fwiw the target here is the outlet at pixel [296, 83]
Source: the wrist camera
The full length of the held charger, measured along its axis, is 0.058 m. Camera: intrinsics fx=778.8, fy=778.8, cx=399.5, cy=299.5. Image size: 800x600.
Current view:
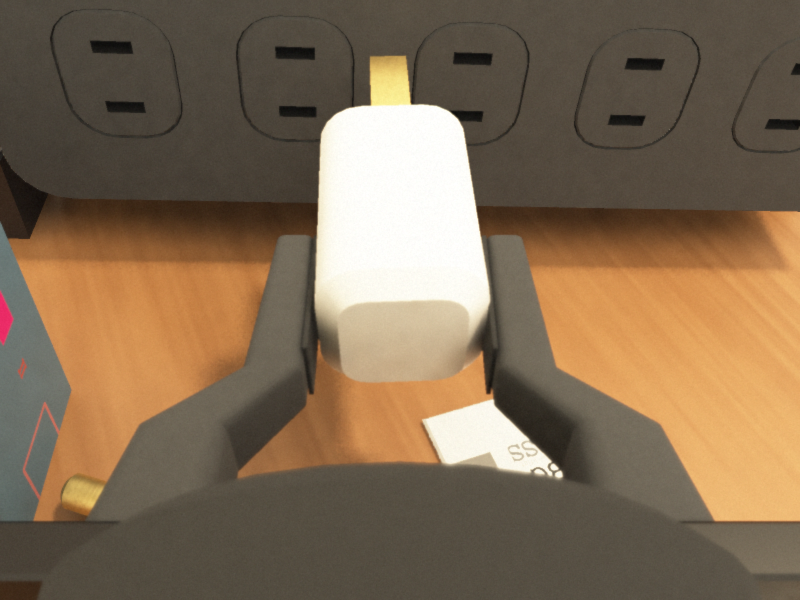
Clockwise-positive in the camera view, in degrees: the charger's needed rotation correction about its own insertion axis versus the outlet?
3°
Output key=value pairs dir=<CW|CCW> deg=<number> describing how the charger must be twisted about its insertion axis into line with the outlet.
dir=CW deg=3
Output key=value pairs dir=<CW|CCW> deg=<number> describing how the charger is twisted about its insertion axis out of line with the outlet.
dir=CCW deg=3
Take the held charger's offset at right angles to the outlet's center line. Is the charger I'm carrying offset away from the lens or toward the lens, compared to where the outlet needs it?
It's offset toward the lens.
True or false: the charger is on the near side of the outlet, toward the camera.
True
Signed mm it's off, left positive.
-17.0 mm
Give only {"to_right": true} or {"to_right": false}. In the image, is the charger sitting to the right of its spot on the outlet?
{"to_right": true}
